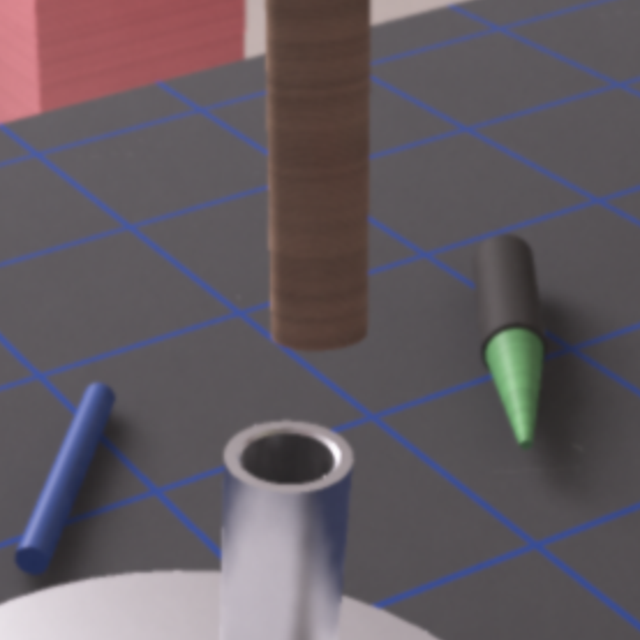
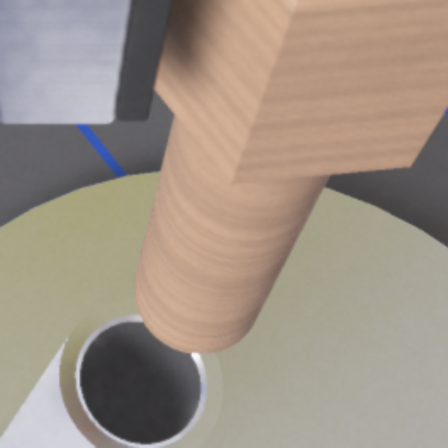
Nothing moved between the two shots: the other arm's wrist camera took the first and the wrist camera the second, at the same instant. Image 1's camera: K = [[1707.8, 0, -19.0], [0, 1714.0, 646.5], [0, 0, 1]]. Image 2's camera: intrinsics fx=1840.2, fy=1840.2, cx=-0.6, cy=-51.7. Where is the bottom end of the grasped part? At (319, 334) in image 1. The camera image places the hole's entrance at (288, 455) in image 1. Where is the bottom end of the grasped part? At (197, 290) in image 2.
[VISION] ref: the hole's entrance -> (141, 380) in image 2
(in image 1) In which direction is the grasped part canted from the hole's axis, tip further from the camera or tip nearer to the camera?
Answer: Nearer
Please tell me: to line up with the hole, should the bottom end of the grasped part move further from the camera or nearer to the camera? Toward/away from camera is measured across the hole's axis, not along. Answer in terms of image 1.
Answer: Further
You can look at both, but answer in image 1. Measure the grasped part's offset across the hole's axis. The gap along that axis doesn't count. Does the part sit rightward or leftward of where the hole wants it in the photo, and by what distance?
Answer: Rightward, 3.1 mm
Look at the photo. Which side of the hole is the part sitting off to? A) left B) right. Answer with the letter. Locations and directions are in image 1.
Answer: B
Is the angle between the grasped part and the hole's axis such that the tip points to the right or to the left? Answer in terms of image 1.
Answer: Right
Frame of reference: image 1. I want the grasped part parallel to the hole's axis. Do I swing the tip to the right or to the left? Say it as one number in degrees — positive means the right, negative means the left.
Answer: -4
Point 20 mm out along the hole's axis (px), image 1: (295, 322)
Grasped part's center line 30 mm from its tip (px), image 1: (318, 88)
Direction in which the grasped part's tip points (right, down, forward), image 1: [0.10, 0.86, 0.49]
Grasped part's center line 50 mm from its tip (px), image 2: (269, 98)
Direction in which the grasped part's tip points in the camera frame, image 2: [0.00, 0.43, 0.90]
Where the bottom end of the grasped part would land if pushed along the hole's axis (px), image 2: (148, 350)
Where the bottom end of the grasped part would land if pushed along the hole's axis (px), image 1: (311, 460)
